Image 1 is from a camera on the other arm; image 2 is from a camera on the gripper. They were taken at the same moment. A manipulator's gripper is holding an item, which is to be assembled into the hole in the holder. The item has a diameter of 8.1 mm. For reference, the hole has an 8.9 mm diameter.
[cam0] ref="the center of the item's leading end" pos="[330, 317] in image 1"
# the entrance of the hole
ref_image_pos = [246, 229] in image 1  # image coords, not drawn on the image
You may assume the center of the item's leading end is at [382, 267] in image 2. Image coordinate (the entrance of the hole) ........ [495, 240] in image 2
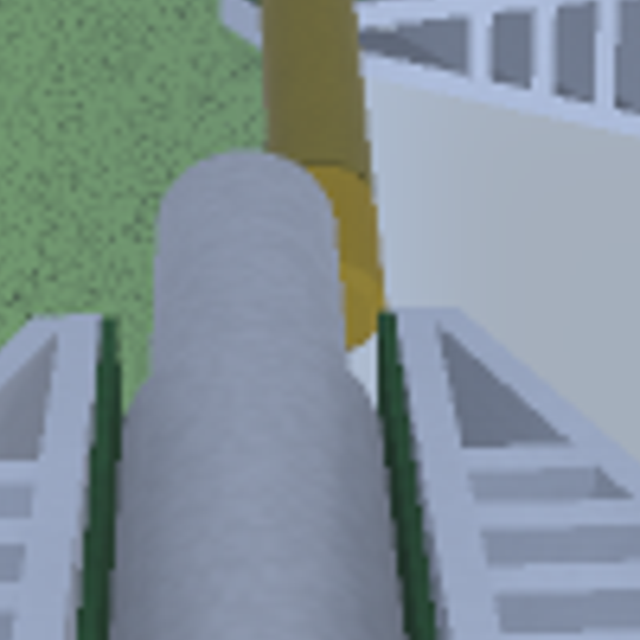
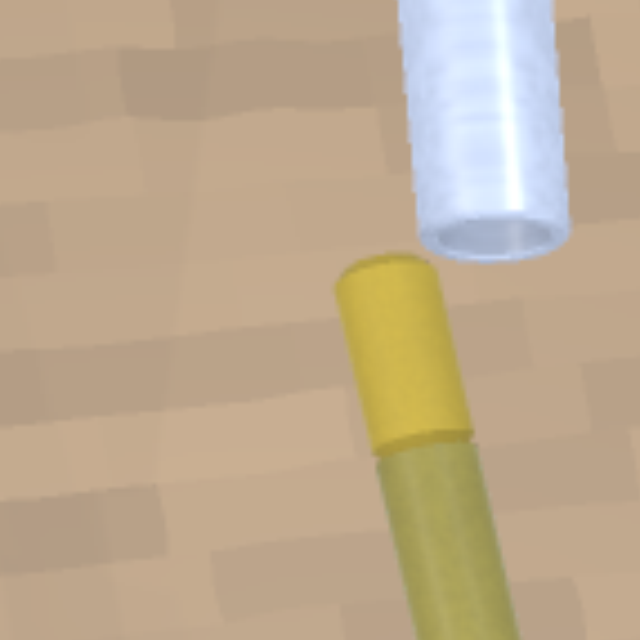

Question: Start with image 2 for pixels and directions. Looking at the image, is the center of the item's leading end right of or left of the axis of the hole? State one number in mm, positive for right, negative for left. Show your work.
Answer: Leading end at [382, 267], hole at [495, 240]
Gap along the axis ≈ 3.3 mm
Pushed straight in, it lands at [378, 222]
Its miss has a component of 115.2 px left
Scale that way ≈ 12.98 px/mm
Offset = 115.2 / 12.98 = 8.9 mm
Answer: -8.9
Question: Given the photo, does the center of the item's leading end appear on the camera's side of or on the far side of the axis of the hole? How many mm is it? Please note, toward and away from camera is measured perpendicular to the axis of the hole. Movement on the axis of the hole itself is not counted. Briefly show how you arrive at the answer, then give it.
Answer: Image 2: leading end at [382, 267], hole at [495, 240]
Image 1: leading end at [330, 317], hole at [246, 229]
Let g be the gap along the axis, d the offset away from image 2's camera, and s the offset to the right in image 2
s ≈ -8.9 mm
In image 2 it looks 1.5 mm out along the axis: 0.95 g + 0.3 d + 0.01 s = 1.5
In image 1 it looks 5.7 mm across the axis (right is positive): -1.0 d - 0.03 s = 5.7
Solving: g = 3.4 mm, d = -5.4 mm
Answer: Camera's side, 5.4 mm
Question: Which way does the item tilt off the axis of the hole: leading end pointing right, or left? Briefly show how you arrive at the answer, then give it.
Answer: Leading end at [382, 267]
20 mm back along its center line: [443, 532]
If it were straight, that would be at [408, 537]
The difference has a component of 36.1 px right
At about 13.01 px/mm, that's 36.1 / 13.01 = 2.8 mm
Its rear end leans asin(2.8 / 20) = 8° that way, so its leading end points left
Answer: Left
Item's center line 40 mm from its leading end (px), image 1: [309, 29]
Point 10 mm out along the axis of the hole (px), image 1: [244, 165]
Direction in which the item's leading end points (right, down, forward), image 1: [0.09, 0.65, -0.76]
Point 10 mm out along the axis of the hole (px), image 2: [506, 371]
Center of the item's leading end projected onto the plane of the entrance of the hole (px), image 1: [332, 340]
